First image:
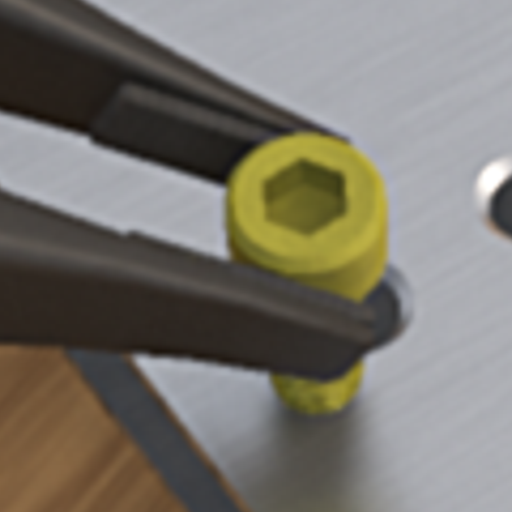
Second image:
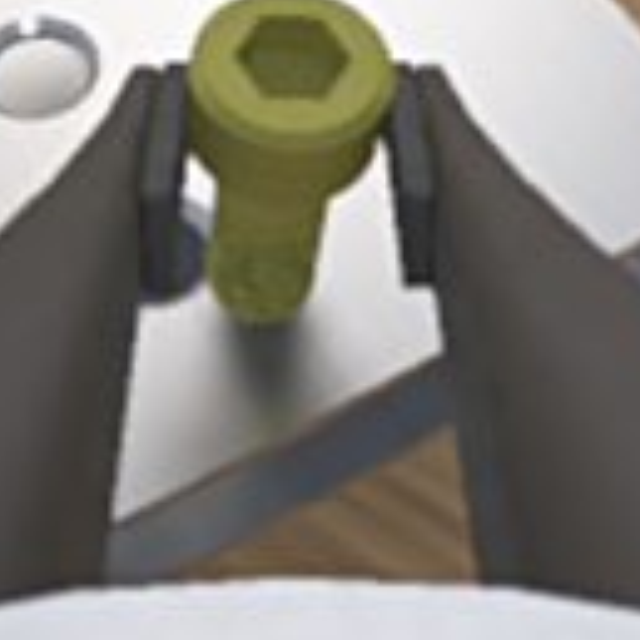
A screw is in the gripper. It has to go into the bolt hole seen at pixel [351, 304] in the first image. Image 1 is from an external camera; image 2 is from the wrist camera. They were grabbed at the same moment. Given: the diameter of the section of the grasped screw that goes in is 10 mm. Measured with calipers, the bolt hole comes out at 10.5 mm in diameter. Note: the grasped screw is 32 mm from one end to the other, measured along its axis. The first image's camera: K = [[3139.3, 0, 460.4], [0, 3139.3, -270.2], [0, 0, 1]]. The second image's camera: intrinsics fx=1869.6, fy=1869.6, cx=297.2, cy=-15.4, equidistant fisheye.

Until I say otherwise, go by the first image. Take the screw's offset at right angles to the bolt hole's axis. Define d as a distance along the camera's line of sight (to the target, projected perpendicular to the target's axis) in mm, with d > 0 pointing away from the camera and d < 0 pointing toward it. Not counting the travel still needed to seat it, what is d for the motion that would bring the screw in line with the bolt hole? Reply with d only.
10.0
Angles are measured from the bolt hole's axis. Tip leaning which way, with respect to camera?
Away from the camera.
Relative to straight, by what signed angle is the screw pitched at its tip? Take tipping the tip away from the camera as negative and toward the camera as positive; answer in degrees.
-5°
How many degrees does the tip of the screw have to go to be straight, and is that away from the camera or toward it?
5°, toward the camera
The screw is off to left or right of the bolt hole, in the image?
Left
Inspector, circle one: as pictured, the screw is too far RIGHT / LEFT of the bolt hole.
Left
